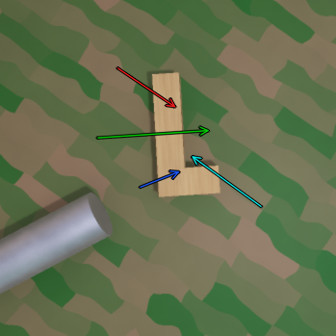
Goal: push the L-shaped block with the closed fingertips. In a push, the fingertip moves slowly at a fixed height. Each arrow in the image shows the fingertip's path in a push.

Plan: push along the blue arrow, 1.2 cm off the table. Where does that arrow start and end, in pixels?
From [139, 187] to [178, 171]

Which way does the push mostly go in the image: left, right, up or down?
right

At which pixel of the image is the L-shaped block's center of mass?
[176, 144]

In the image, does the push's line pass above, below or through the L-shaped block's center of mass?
Below it

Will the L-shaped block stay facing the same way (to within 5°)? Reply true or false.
false
